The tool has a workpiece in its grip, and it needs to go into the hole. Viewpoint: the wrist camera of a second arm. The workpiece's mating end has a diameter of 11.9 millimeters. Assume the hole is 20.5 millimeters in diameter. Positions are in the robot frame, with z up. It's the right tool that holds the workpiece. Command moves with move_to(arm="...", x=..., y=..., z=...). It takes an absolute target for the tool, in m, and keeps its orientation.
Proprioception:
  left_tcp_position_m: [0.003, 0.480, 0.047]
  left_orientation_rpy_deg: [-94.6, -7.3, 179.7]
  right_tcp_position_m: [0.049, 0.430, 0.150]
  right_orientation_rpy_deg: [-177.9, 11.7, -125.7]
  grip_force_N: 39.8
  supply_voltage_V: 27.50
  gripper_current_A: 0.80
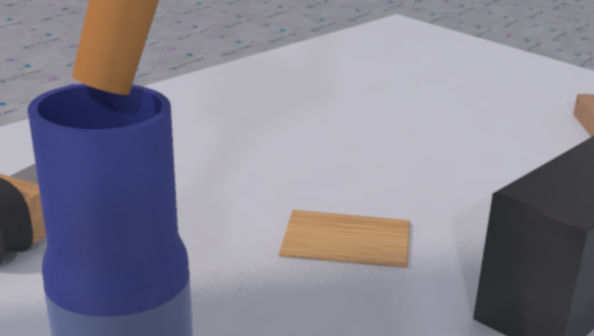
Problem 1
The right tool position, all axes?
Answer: [0.049, 0.430, 0.150]
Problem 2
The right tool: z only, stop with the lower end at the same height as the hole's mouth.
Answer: move_to(arm="right", x=0.049, y=0.430, z=0.146)
